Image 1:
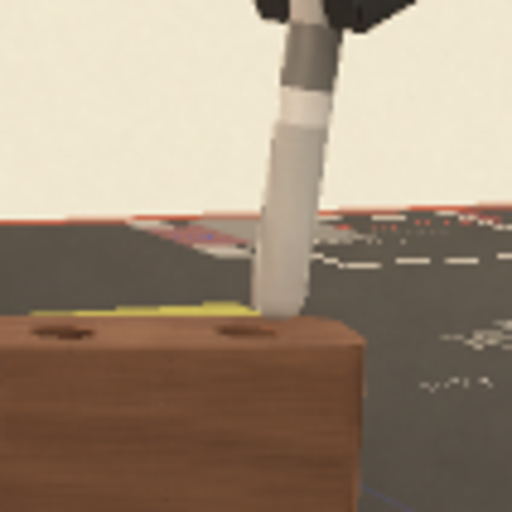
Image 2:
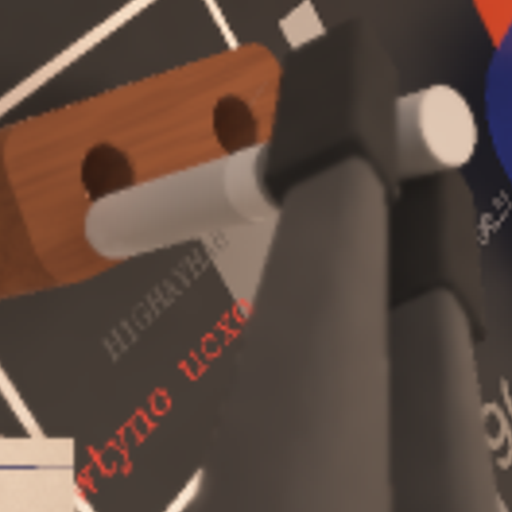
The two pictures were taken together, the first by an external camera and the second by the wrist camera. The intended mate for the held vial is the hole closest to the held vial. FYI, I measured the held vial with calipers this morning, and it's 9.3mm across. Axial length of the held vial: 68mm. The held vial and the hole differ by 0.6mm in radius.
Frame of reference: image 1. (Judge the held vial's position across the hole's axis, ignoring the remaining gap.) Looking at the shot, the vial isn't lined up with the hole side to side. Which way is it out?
Right
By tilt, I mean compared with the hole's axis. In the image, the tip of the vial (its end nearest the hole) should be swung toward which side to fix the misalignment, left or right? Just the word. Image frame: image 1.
right
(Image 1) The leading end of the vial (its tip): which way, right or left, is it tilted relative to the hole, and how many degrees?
Left, 5°
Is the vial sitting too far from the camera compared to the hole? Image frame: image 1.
Yes
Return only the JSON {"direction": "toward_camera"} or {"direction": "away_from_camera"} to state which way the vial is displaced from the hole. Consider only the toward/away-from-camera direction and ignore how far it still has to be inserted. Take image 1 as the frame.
{"direction": "away_from_camera"}
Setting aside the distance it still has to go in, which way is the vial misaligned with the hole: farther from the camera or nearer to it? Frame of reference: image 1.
Farther
